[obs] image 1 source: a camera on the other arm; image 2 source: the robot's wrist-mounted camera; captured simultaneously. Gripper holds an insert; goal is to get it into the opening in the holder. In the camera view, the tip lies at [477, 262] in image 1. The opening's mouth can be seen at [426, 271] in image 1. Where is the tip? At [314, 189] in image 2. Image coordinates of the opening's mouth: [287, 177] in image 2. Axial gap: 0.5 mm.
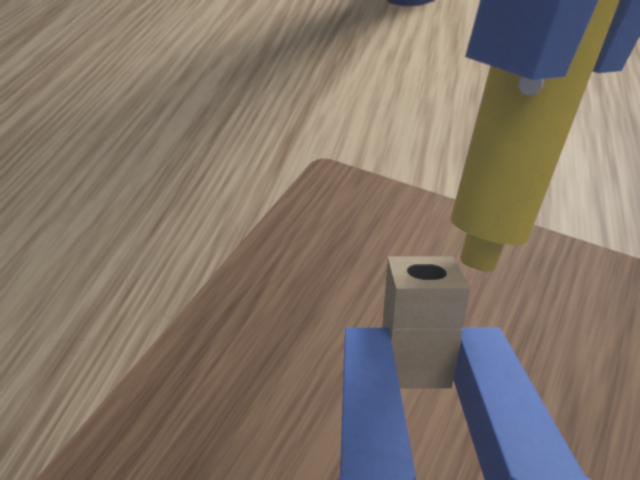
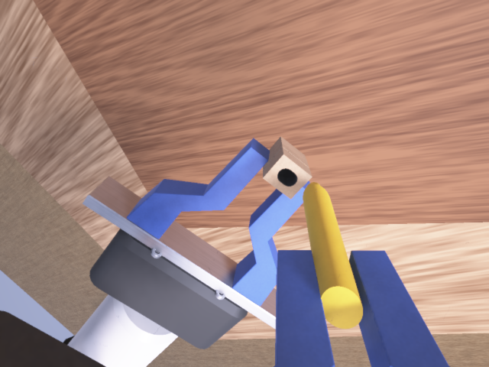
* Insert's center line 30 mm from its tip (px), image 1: [528, 100]
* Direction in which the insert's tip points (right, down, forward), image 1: [-0.07, 0.84, 0.54]
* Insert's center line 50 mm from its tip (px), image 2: [341, 307]
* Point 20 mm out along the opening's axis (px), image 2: [291, 203]
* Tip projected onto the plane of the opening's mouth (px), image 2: [314, 189]
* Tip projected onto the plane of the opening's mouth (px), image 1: [477, 264]

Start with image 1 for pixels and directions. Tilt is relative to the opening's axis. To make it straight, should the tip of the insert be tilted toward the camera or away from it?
The tip should be tilted 4° toward the camera.

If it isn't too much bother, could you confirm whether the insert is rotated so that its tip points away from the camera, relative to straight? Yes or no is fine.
Yes

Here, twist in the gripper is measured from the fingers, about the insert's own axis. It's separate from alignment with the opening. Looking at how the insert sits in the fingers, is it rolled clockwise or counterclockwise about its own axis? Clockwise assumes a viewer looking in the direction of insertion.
Counterclockwise

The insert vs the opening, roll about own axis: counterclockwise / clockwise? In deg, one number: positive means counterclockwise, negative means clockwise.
-30

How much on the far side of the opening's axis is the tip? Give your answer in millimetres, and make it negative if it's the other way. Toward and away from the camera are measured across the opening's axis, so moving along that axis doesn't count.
5.5

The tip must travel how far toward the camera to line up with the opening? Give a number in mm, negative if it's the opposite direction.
5.5

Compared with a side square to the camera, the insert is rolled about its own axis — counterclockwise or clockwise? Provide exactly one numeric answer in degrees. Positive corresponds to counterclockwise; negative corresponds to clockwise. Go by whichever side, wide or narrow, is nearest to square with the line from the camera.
-5

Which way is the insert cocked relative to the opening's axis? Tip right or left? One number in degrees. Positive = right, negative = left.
-5

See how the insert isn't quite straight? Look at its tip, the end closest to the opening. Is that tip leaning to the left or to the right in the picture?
Left

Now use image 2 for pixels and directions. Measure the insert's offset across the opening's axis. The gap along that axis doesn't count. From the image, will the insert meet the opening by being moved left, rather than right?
Yes

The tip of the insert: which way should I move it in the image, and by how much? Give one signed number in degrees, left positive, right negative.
2°

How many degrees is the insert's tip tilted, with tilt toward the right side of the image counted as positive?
2°
